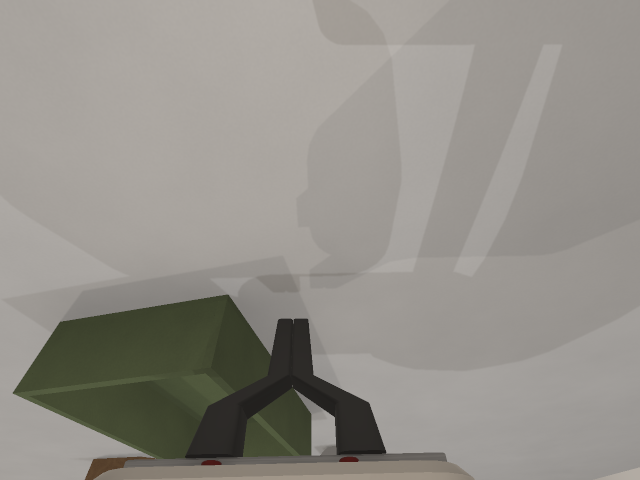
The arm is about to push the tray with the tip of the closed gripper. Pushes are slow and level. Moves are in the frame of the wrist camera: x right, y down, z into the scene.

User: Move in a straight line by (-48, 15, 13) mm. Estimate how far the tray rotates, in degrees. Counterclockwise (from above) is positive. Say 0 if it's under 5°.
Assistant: 17

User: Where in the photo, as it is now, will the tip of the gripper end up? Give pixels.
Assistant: (190, 353)

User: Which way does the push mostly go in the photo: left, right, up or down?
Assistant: left

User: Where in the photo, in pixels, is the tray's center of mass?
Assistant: (209, 397)

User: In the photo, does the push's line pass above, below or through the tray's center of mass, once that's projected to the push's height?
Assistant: Above it

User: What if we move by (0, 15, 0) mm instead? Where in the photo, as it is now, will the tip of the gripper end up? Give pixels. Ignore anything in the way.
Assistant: (293, 363)

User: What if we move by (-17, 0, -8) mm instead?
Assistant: (247, 333)

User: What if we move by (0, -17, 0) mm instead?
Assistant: (293, 286)
